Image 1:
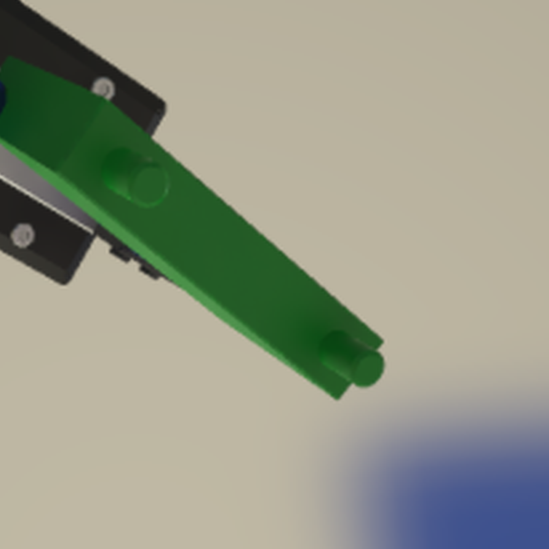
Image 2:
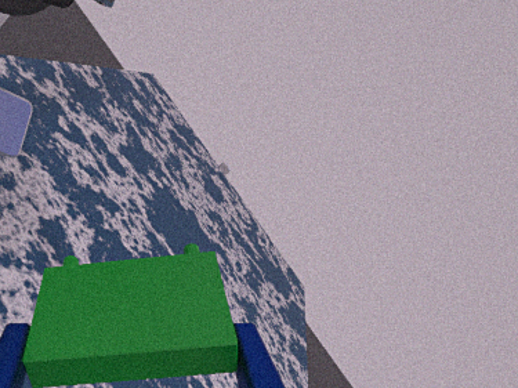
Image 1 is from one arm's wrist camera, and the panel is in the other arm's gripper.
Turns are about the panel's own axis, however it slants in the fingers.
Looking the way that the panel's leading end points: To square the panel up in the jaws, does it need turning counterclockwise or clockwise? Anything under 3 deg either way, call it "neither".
clockwise

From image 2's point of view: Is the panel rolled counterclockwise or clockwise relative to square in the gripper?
counterclockwise
